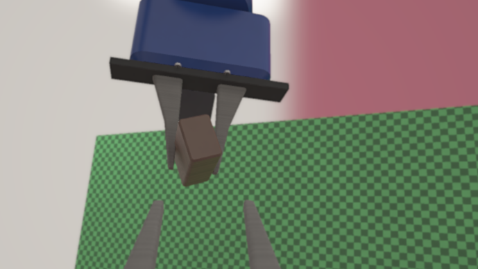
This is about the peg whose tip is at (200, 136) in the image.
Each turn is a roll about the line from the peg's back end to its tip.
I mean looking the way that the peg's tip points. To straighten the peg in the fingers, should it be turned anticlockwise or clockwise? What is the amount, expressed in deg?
21° anticlockwise
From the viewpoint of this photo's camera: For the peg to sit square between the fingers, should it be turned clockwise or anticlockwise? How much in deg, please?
21° clockwise
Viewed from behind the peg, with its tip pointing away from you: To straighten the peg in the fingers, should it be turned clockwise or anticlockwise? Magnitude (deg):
21° anticlockwise
